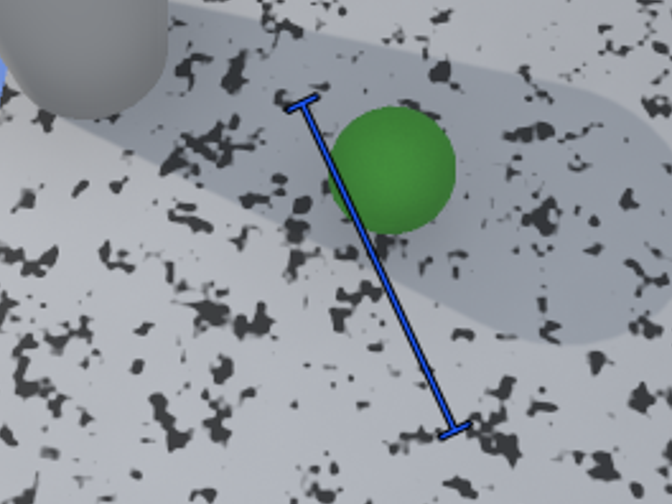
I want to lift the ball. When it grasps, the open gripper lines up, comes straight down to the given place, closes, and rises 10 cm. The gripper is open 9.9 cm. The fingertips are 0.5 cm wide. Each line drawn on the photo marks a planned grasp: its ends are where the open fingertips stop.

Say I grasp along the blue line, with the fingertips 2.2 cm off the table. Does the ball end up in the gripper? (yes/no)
no
